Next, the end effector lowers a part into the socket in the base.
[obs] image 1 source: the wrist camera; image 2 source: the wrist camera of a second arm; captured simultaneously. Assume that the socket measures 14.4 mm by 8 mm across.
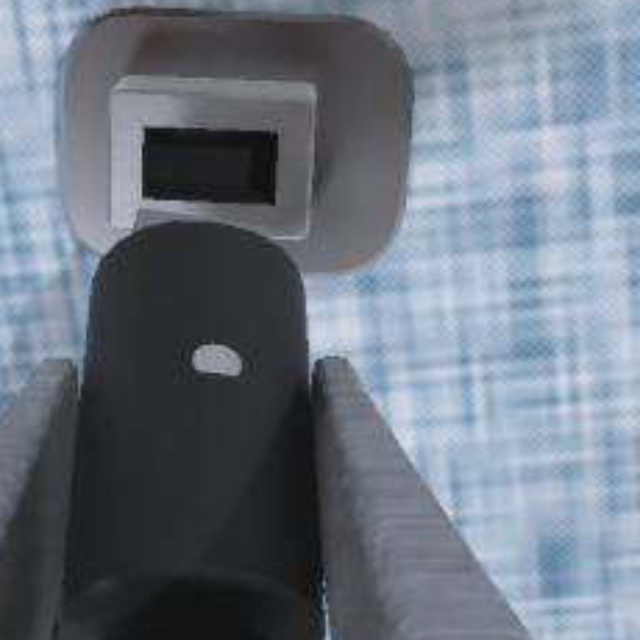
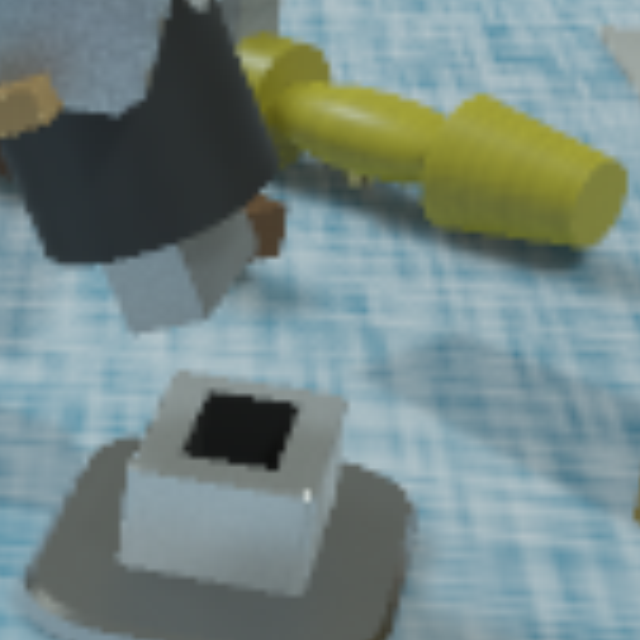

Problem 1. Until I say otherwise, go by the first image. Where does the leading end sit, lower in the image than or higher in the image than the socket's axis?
Lower
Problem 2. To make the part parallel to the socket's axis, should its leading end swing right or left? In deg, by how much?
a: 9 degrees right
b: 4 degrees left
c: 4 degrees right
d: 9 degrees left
c
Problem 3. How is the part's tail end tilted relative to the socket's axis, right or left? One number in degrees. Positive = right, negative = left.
4
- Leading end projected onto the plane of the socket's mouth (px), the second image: x=181, y=419
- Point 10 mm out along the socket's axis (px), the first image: x=201, y=187
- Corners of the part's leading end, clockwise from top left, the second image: x=186, y=265, x=256, y=250, x=207, y=320, x=134, y=334
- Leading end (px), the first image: x=197, y=242
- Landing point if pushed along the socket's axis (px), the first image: x=207, y=212
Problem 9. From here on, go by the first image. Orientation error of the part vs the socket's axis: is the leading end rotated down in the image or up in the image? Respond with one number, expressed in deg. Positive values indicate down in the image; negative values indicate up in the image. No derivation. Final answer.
-26
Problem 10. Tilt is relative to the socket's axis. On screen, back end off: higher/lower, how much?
Lower, 26°
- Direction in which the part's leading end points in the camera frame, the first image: [0.01, -0.71, 0.70]
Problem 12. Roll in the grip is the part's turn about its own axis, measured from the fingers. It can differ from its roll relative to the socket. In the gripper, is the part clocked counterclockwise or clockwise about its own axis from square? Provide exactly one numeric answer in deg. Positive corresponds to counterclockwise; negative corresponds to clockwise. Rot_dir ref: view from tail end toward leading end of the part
-12
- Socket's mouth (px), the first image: x=209, y=165
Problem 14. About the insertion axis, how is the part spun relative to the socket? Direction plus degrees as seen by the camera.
CW 10°
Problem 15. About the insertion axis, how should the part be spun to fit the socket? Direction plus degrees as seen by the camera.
CCW 10°
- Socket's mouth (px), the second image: x=241, y=429
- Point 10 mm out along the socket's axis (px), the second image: x=255, y=322
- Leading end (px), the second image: x=196, y=292
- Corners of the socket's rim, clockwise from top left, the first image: x=142, y=125, x=278, y=131, x=275, y=205, x=141, y=199
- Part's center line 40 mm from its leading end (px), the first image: x=192, y=573
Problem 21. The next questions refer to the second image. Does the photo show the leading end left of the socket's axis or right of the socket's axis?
Left
